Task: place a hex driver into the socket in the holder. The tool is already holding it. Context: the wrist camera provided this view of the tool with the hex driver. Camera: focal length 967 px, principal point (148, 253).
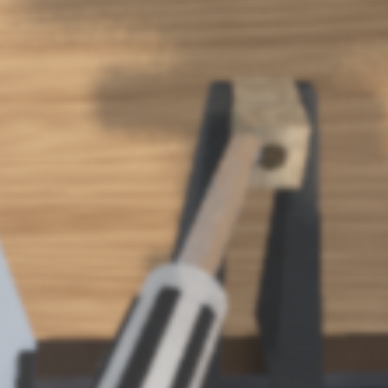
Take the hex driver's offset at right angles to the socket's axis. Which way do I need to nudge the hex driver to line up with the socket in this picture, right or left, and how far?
Right, 5 mm

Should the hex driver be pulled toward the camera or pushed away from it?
pushed

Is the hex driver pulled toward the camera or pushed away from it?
pulled

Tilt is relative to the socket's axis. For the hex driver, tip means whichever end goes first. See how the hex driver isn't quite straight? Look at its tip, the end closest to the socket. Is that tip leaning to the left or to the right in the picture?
Right

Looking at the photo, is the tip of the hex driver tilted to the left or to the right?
To the right.

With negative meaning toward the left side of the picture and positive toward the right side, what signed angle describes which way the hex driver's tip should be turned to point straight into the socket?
-19°
